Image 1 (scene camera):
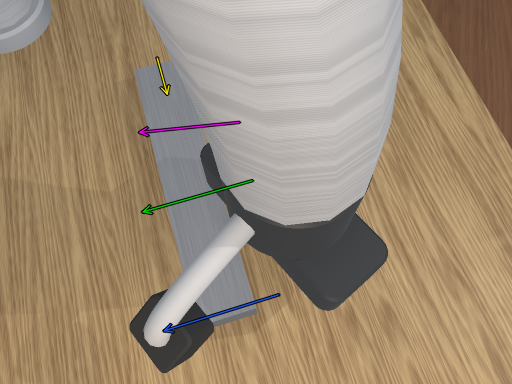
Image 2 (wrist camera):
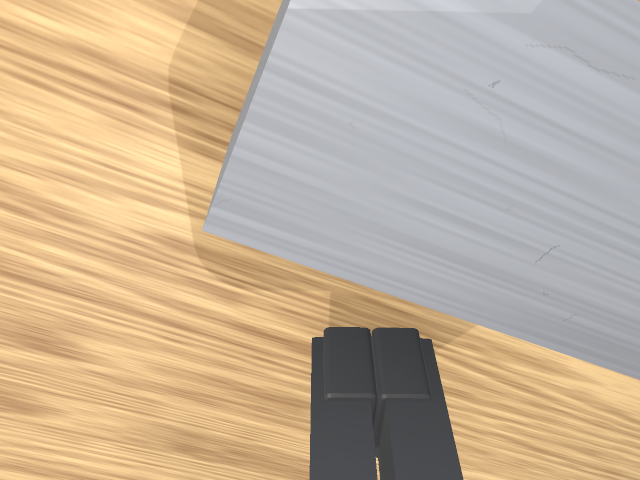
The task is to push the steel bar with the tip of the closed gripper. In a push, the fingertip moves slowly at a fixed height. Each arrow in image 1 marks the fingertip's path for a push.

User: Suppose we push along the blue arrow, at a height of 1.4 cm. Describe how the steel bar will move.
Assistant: It slides, and turns clockwise by about 30° (seen from above).
